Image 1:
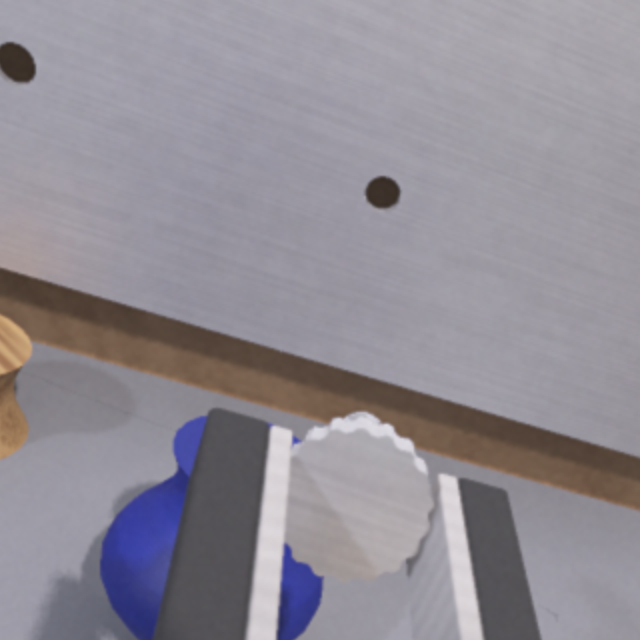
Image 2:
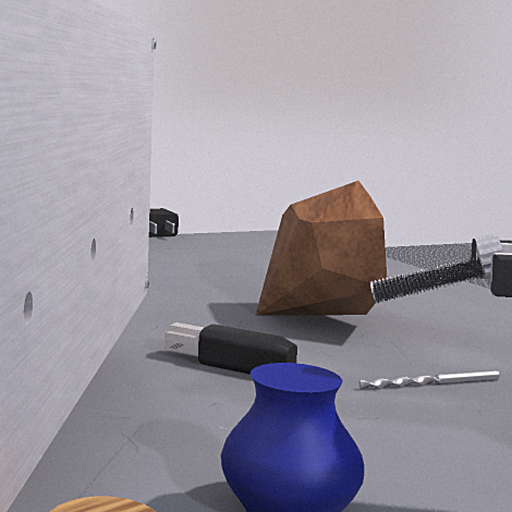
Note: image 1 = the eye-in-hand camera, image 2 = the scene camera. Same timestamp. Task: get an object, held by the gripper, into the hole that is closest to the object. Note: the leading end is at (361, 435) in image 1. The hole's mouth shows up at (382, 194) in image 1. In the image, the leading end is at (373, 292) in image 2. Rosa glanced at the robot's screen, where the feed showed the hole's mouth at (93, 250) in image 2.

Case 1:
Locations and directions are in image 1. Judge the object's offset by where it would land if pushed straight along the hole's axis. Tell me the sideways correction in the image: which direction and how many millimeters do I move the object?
Right, 5.3 mm

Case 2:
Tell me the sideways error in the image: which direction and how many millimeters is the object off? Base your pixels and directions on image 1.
Left, 5.3 mm

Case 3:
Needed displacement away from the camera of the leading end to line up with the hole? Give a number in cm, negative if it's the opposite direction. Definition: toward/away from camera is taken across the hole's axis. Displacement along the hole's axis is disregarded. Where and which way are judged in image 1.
-0.44

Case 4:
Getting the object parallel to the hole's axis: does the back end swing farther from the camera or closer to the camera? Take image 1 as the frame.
farther

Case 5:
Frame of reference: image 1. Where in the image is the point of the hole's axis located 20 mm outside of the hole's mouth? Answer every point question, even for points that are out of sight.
(386, 235)

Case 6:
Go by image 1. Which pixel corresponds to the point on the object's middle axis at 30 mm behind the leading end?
(353, 501)

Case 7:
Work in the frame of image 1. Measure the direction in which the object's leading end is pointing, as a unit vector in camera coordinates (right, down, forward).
[-0.04, -0.29, 0.96]

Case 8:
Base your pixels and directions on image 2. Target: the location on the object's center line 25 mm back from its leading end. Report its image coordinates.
(475, 268)

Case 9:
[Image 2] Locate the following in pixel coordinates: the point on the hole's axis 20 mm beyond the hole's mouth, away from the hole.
(167, 255)

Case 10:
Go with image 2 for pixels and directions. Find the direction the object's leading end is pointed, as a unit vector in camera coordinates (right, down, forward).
[-0.90, 0.27, 0.34]

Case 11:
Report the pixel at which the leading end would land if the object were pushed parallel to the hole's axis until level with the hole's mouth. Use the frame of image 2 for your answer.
(90, 275)

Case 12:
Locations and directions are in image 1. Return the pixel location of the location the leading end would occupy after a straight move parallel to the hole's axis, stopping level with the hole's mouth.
(355, 219)

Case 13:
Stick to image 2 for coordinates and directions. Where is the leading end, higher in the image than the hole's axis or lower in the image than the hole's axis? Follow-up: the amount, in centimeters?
lower, 0.66 cm
